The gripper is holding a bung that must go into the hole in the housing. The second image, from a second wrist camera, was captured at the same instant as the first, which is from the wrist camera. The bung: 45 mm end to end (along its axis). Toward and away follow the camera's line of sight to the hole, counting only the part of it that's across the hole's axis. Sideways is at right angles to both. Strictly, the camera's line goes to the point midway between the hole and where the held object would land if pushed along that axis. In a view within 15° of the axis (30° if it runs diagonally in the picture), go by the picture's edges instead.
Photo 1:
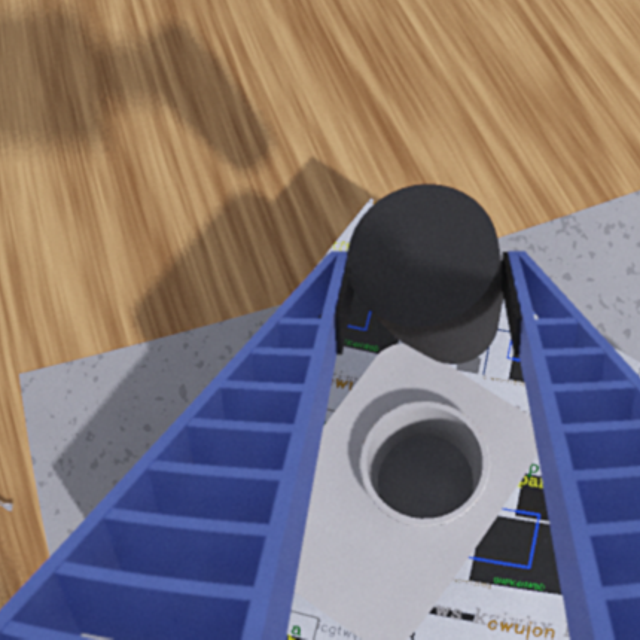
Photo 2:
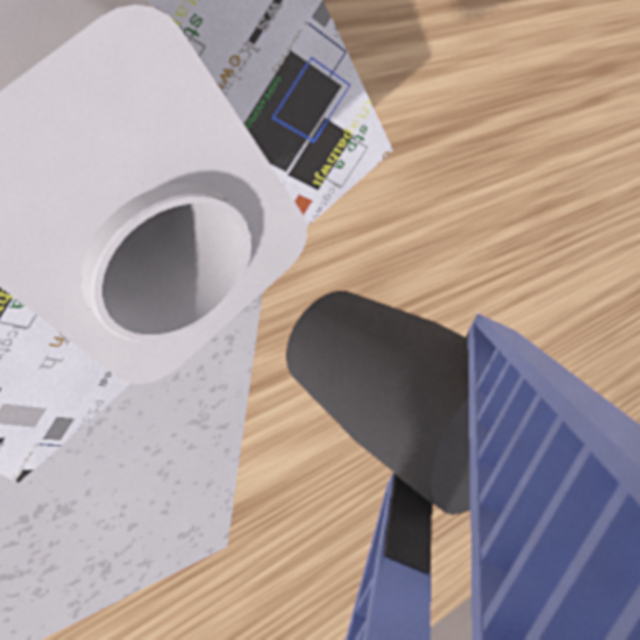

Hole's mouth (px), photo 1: [424, 462]
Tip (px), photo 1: [454, 321]
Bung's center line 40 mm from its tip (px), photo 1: [426, 261]
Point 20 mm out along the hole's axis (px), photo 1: [424, 451]
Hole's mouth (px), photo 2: [177, 271]
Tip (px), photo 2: [327, 338]
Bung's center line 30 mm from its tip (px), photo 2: [429, 402]
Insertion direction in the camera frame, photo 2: [-0.67, -0.49, 0.56]
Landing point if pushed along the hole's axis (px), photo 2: [295, 308]
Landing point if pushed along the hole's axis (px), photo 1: [452, 335]

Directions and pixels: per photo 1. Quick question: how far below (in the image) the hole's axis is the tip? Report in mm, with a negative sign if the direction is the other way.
-33.0

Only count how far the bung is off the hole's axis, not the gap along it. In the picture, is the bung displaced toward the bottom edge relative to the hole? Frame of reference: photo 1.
No

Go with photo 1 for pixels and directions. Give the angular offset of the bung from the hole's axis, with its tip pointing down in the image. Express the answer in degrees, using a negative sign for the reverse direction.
-1

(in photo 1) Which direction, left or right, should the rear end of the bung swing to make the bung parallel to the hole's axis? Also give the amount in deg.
Right, 10 degrees

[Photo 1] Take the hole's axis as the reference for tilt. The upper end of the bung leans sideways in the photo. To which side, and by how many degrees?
Left, 10°

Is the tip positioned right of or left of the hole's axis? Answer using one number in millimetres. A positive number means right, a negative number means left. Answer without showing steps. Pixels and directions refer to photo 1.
+7.1
